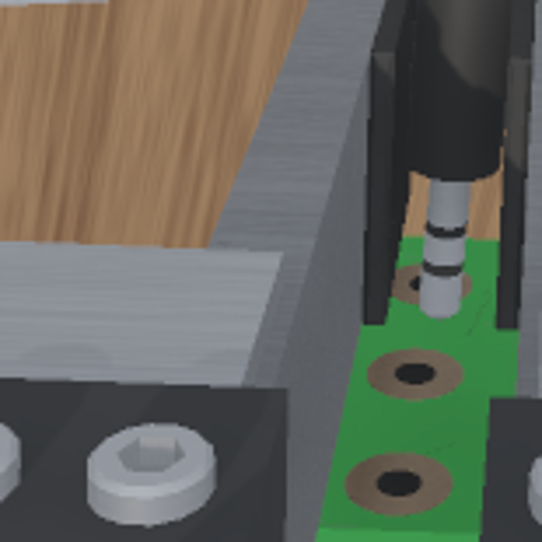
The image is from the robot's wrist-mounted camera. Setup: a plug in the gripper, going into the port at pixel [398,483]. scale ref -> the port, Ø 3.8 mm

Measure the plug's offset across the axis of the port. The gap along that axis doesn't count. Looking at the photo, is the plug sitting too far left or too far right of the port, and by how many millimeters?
Too far right, 2.7 mm
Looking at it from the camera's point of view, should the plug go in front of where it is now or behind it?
front
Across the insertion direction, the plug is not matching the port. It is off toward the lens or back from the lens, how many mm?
Back from the lens, 12.9 mm.
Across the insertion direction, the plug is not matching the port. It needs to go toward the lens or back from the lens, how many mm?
Toward the lens, 12.9 mm.
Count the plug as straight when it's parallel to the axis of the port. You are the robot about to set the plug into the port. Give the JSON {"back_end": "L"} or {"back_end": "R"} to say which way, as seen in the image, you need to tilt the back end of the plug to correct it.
{"back_end": "L"}
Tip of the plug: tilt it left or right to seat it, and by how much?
Right by 3°
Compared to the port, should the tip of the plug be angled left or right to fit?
Right.
